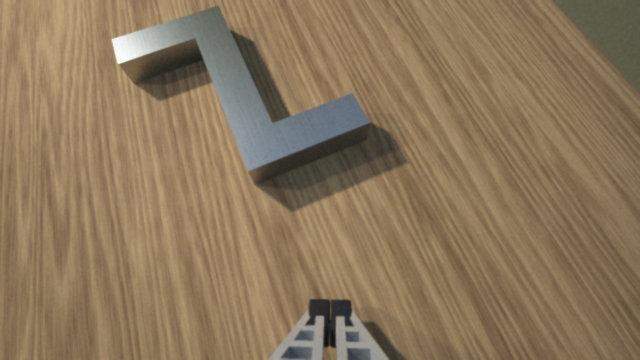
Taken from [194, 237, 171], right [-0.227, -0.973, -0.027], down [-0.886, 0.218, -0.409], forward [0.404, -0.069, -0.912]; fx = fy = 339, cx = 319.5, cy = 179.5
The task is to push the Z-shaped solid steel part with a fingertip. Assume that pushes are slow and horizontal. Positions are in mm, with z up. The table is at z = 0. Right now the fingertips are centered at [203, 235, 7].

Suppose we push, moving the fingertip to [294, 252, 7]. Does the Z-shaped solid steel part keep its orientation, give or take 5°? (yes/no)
yes
